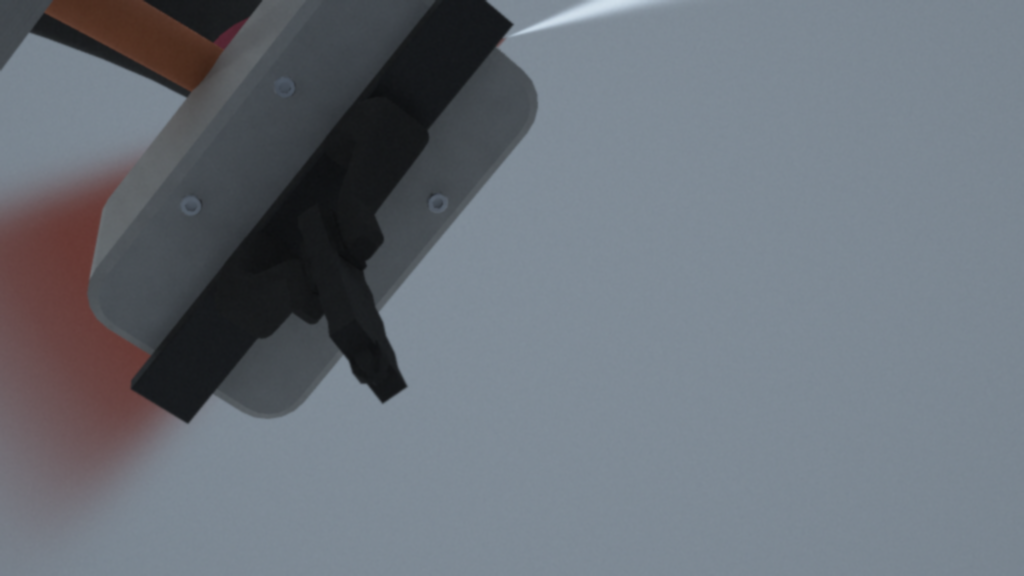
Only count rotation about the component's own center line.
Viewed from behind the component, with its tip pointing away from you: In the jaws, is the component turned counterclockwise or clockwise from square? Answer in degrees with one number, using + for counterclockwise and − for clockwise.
17
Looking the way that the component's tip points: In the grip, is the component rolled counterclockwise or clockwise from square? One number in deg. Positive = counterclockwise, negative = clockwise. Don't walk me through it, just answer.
17
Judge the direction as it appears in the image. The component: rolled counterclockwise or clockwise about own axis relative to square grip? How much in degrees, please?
Clockwise, 17°
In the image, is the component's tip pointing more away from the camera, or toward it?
Toward
